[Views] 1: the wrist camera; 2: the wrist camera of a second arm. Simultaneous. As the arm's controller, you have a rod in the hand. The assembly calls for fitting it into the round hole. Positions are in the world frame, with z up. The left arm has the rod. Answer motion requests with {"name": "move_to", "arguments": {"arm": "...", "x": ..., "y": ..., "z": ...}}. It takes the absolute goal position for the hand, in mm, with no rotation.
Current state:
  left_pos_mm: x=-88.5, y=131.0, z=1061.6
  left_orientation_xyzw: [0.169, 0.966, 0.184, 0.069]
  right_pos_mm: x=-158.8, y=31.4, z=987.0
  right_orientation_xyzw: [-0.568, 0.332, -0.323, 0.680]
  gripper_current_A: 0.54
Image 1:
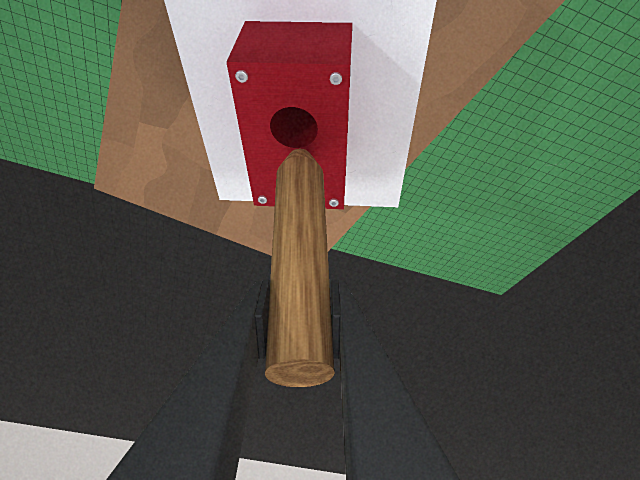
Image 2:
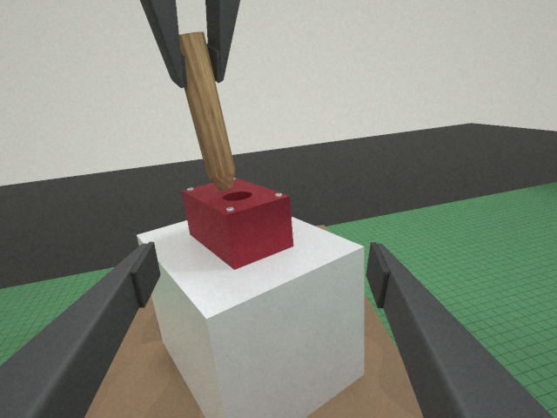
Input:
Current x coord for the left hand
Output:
-88.5 mm
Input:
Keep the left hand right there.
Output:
{"name": "move_to", "arguments": {"arm": "left", "x": -88.5, "y": 131.0, "z": 1061.6}}
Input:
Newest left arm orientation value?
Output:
[0.169, 0.966, 0.184, 0.069]
